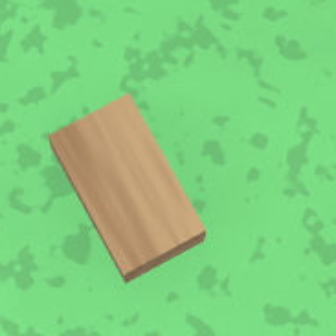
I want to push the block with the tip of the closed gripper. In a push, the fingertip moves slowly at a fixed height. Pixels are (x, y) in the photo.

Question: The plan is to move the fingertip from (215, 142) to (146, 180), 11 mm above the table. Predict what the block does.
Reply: It slides along with almost no turn.
